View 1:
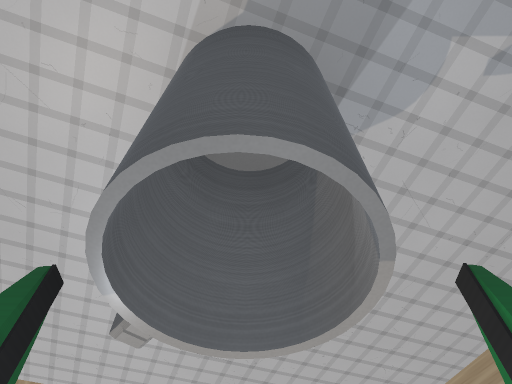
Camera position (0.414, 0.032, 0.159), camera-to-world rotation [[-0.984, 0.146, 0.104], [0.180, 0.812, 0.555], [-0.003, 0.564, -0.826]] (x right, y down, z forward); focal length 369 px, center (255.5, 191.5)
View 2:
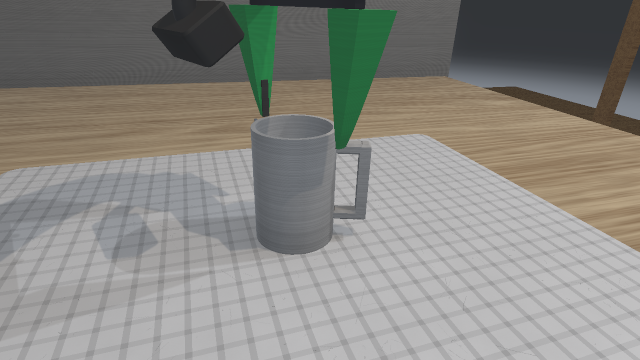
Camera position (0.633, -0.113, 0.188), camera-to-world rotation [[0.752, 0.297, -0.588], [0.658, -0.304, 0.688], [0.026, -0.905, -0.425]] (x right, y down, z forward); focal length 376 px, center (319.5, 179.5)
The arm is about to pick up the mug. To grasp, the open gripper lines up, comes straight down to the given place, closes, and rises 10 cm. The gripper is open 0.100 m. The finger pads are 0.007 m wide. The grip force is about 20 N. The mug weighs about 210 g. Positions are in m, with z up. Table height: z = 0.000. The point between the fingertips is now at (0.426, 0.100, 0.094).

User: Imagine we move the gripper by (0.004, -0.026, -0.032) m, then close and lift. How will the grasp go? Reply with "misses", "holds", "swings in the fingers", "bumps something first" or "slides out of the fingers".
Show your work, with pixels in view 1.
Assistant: Open fingertips: (52, 129) and (404, 128)
Their height above the table: 0.062 m
Way in: clear.
The fingers overlap it by 0.038 m from their tips.
Width at the pads: 0.062 m
Once gripped, the pads press on it about 20° from head-on.
Weight: about 210 g
Center of mass: (235, 167), 0.024 m horizontally from the middle of where it's gripped
The pads can hold that.
Answer: holds

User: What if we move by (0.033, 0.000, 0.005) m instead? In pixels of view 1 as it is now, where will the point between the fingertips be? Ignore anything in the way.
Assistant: (130, 302)
